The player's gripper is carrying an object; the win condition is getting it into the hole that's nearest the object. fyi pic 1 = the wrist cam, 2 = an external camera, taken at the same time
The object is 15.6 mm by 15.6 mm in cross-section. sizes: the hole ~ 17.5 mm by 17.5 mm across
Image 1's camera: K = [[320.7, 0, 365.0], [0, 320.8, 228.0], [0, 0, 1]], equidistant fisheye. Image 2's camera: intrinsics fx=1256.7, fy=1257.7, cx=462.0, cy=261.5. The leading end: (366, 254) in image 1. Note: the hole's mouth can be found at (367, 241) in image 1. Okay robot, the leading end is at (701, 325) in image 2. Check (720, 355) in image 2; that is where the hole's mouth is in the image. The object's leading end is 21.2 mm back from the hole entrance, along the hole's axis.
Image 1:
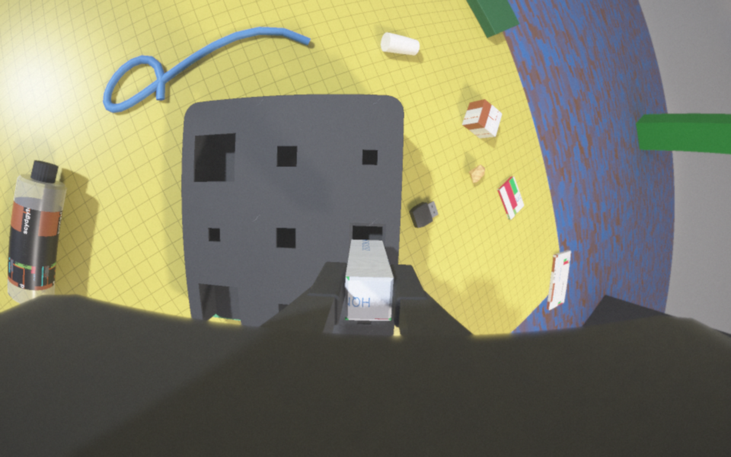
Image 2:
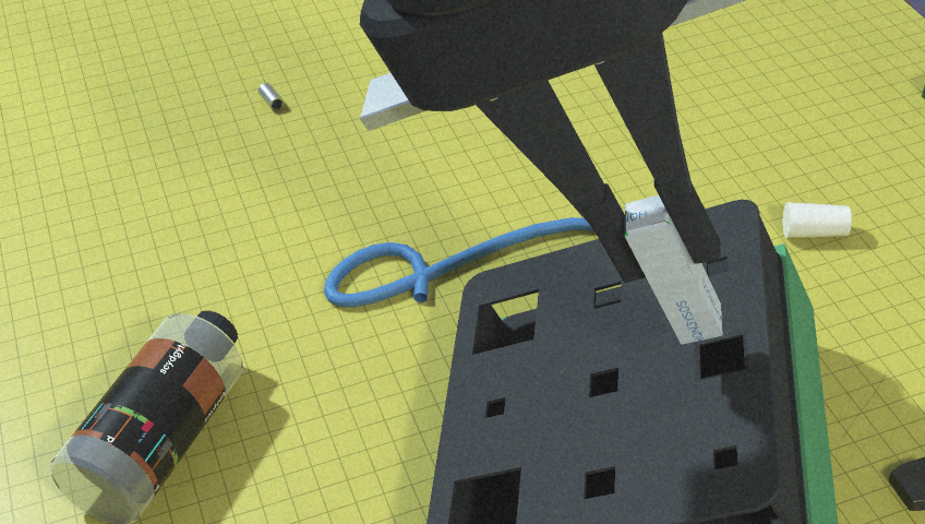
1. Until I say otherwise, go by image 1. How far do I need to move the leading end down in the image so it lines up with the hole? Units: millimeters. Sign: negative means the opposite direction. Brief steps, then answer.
Leading end at (366, 254), hole at (367, 241)
Gap along the axis ≈ 21.2 mm
Pushed straight in, it lands at (366, 246)
Its miss has a component of 5.2 px down in the image
Scale that way ≈ 1.7 px/mm
Offset = 5.2 / 1.7 = 3.1 mm
=> -3.1
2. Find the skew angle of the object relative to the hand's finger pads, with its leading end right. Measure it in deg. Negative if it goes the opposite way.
-2
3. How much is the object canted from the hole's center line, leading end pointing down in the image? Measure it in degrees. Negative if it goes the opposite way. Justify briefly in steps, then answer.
Leading end at (366, 254)
50 mm back along its center line: (368, 288)
If it were straight, that would be at (363, 285)
The difference has a component of 3.4 px down in the image
At about 2.6 px/mm, that's 3.4 / 2.6 = 1.3 mm
Its back end leans asin(1.3 / 50) = 1° that way, so its leading end points up in the image
=> -1
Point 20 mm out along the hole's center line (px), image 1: (366, 248)
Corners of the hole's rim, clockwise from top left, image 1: (352, 225), (382, 226), (381, 256), (351, 255)
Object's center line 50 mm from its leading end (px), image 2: (656, 235)
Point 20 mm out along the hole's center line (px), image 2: (702, 321)
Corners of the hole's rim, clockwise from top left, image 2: (698, 343), (742, 332), (744, 367), (699, 377)
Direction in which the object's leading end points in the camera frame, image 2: [0.43, 0.66, 0.62]
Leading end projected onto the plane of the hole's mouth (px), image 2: (721, 361)
